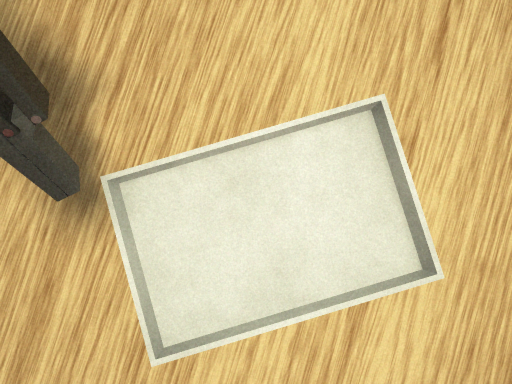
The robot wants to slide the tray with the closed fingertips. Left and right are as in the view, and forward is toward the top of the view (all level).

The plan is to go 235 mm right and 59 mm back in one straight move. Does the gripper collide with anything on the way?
No
